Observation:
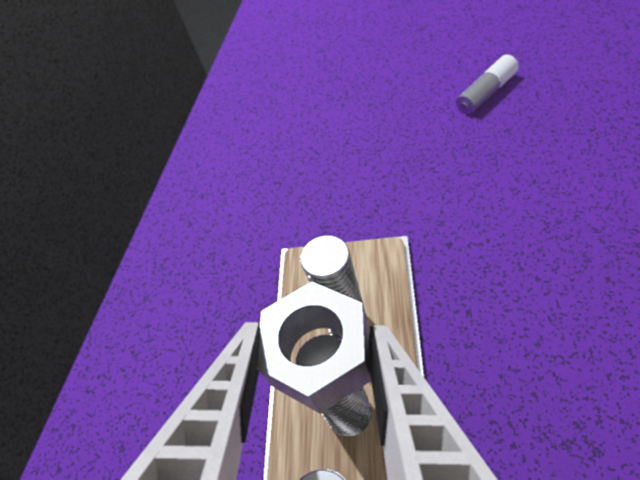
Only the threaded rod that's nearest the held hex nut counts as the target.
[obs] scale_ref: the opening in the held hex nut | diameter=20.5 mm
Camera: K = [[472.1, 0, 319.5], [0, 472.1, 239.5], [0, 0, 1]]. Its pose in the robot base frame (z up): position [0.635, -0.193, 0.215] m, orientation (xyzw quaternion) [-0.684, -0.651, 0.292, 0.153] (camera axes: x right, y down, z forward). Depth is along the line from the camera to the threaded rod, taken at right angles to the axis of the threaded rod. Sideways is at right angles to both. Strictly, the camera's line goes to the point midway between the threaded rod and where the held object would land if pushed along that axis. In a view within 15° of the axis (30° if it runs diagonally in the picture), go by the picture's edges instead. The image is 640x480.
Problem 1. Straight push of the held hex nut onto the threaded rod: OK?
Yes. It's lined up and straight, so slide it straight on.
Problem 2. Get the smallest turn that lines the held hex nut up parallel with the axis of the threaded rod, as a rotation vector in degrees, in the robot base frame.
[0, 0, 0]
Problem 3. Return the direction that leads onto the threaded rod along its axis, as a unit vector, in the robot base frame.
[0.00, 0.00, -1.00]
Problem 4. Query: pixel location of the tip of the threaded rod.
(322, 360)
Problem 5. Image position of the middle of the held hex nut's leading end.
(321, 356)
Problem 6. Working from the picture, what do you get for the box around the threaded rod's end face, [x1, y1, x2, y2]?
[296, 335, 349, 386]
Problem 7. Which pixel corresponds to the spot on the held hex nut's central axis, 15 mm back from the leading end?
(311, 337)
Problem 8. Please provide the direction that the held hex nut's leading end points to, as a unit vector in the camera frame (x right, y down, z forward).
[0.20, 0.59, 0.78]
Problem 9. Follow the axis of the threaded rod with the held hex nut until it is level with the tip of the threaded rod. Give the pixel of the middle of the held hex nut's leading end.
(322, 360)
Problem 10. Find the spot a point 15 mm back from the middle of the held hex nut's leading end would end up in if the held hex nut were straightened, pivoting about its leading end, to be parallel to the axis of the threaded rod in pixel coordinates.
(311, 337)
